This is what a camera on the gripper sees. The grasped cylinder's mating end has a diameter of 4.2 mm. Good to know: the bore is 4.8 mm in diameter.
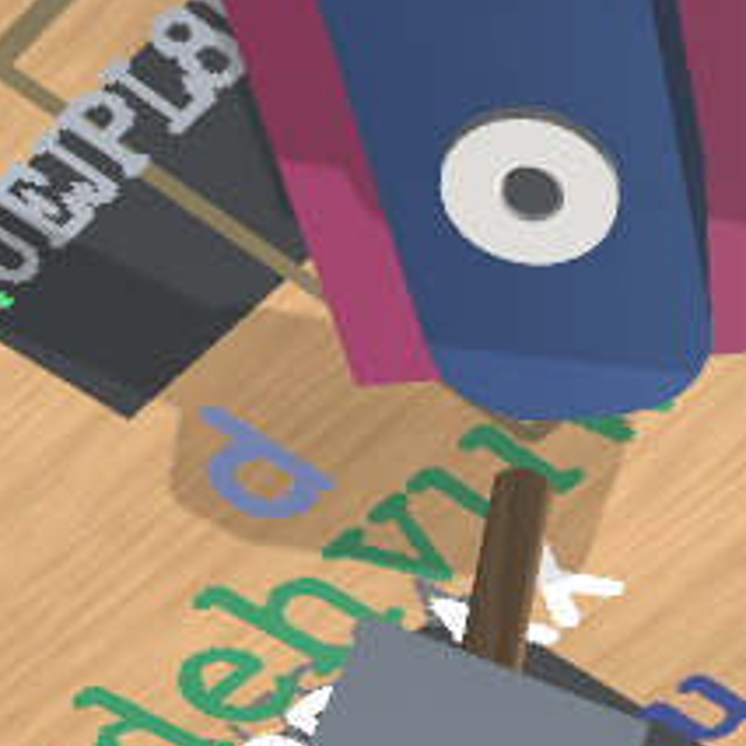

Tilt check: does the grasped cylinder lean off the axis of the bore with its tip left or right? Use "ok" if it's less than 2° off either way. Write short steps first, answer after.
Tip at [524, 481]
10 mm back along its center line: [503, 590]
If it were straight, that would be at [520, 578]
The difference has a component of 15.9 px left
At about 14.96 px/mm, that's 15.9 / 14.96 = 1.1 mm
Its rear end leans asin(1.1 / 10) = 6° that way, so its tip points right
So: right
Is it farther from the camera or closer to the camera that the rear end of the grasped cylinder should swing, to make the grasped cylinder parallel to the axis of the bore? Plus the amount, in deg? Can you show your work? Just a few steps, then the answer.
Tip at [524, 481]
10 mm back along its center line: [503, 590]
If it were straight, that would be at [520, 578]
The difference has a component of 14.9 px farther from the camera
At about 10.25 px/mm, that's 14.9 / 10.25 = 1.5 mm
Its rear end leans asin(1.5 / 10) = 9° that way, so its tip points closer to the camera
So: 9° closer
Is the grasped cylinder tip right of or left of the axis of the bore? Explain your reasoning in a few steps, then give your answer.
Tip at [524, 481], bore at [529, 193]
Gap along the axis ≈ 38.3 mm
Pushed straight in, it lands at [538, 170]
Its miss has a component of 7.6 px right
Scale that way ≈ 12.52 px/mm
Offset = 7.6 / 12.52 = 0.6 mm
So: right
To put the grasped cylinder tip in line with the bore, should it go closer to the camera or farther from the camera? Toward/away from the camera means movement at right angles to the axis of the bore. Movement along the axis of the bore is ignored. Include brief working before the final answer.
Tip at [524, 481], bore at [529, 193]
Gap along the axis ≈ 38.3 mm
Pushed straight in, it lands at [538, 170]
Its miss has a component of 24.0 px closer to the camera
Scale that way ≈ 10.14 px/mm
Offset = 24.0 / 10.14 = 2.4 mm
So: farther
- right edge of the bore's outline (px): [559, 197]
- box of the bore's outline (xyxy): [500, 169, 559, 217]
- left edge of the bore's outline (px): [500, 190]
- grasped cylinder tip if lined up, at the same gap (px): [514, 504]
